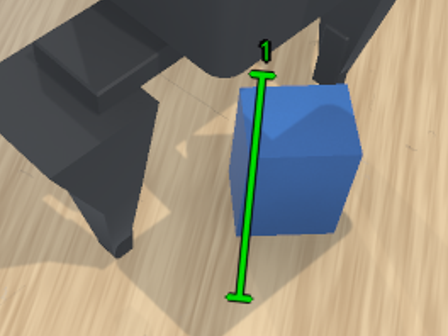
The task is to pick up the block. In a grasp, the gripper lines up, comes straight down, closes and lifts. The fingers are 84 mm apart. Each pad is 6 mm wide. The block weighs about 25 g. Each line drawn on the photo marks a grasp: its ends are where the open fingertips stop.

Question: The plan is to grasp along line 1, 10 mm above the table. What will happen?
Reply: It's held firmly, and lifts cleanly.
